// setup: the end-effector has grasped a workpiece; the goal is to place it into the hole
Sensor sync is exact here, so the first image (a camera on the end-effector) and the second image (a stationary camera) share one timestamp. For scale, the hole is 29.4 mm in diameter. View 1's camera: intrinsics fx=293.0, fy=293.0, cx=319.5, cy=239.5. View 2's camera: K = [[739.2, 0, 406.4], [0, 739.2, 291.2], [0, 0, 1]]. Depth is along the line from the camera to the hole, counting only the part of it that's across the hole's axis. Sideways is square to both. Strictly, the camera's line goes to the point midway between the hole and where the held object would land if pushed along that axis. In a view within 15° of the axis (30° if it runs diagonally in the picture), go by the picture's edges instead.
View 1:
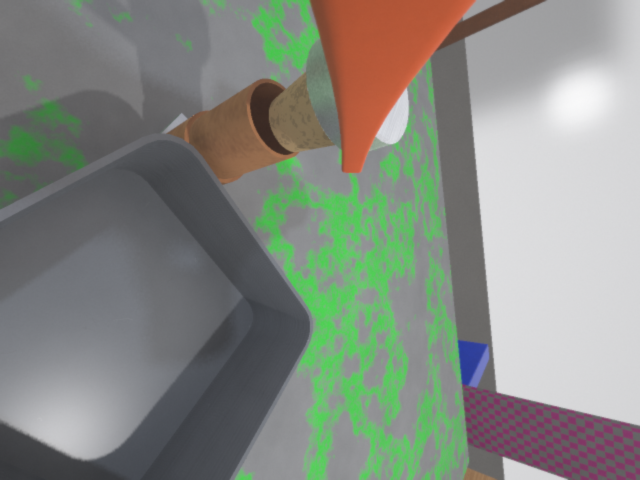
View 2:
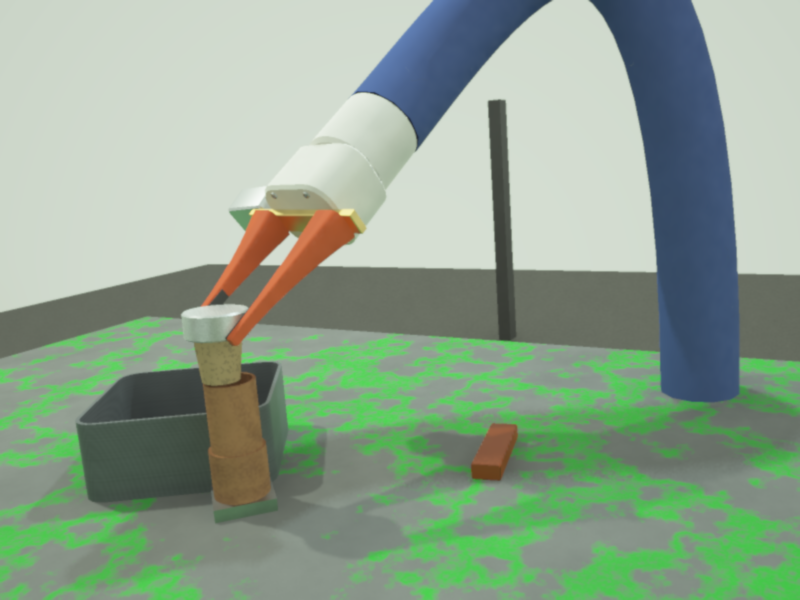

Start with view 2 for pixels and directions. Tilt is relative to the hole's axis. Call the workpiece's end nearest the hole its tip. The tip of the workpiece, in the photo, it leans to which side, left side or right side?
left
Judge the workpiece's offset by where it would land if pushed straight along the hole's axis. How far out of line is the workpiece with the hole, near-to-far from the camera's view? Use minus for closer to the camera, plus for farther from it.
-2.5 mm
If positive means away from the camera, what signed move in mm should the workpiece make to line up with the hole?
+2.5 mm
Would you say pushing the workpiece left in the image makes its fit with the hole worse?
Yes
